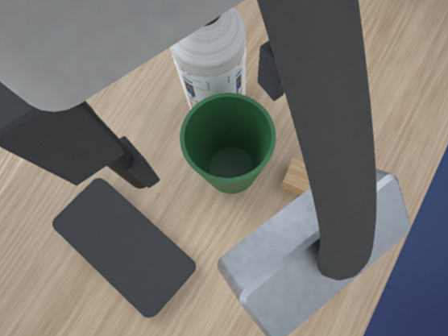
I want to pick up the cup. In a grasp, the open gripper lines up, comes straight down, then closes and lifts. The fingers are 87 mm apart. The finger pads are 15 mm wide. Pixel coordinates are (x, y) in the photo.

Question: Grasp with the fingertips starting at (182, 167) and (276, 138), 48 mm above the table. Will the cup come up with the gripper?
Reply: Yes
